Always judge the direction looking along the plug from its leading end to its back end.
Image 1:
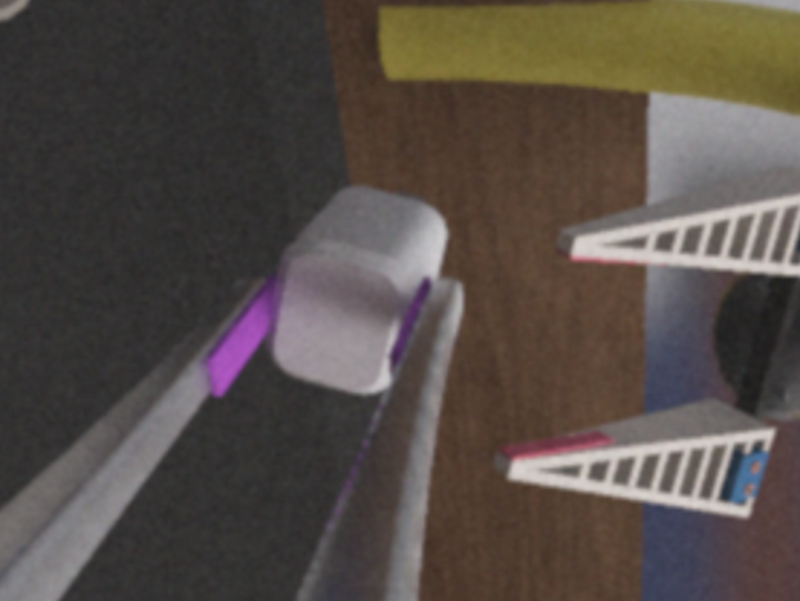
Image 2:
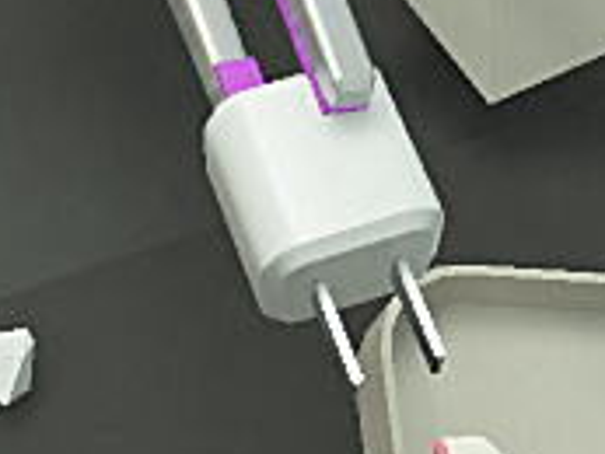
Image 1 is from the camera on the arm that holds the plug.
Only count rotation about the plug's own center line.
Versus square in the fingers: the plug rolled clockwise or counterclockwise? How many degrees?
16° counterclockwise
